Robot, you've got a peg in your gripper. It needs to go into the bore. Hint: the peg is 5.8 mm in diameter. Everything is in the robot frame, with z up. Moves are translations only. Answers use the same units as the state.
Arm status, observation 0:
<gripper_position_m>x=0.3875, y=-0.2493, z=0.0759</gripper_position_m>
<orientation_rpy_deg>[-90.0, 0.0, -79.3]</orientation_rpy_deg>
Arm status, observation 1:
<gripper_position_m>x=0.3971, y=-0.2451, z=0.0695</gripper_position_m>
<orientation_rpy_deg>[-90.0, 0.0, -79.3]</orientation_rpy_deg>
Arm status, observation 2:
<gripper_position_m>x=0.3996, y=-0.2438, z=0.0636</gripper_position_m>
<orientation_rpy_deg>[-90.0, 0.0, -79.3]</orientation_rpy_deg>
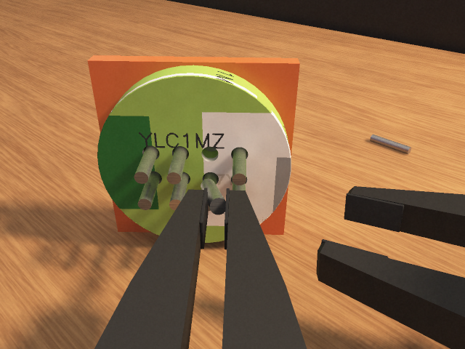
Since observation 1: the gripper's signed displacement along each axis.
x=0.0025, y=0.0013, z=-0.0059
